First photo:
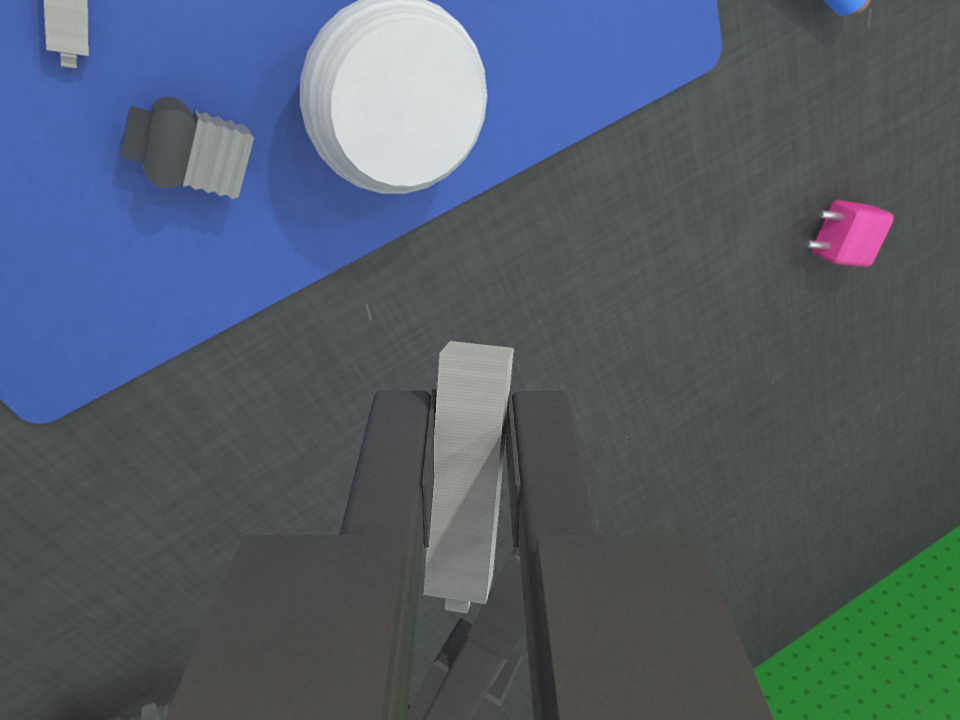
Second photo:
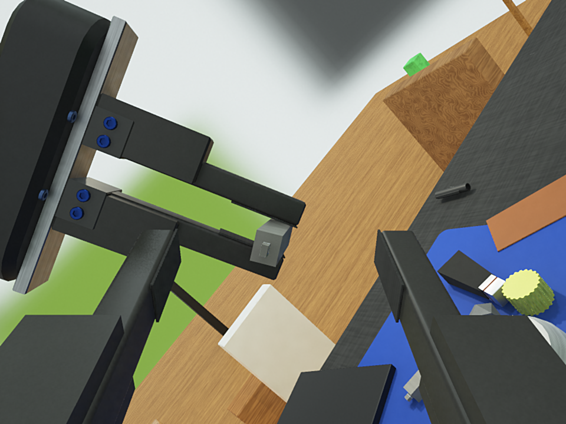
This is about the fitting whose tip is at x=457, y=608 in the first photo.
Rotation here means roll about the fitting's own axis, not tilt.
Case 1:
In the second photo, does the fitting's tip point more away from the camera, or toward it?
Toward

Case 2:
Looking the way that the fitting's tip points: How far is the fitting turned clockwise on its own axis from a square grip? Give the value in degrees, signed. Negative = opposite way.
8.7

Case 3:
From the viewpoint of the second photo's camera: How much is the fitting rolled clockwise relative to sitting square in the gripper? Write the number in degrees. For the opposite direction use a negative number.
-8.7

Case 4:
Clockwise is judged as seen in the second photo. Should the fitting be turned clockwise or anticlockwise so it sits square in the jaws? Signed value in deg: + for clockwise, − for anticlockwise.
8.7
